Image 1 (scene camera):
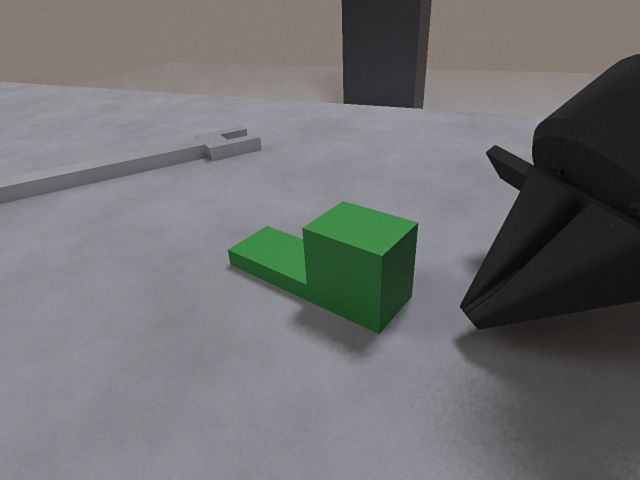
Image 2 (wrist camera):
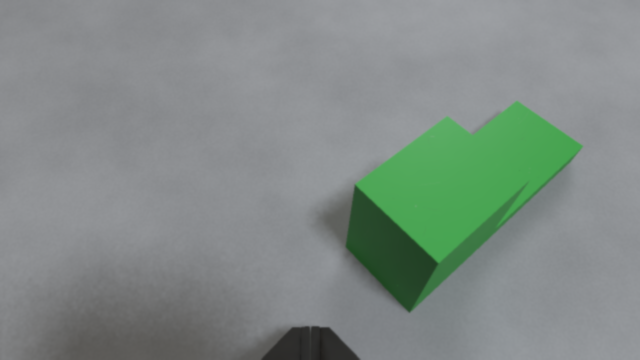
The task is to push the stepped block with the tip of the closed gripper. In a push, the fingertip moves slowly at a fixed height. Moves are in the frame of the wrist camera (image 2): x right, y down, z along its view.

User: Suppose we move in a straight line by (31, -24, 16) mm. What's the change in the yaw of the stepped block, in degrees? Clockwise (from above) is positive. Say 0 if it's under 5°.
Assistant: 0
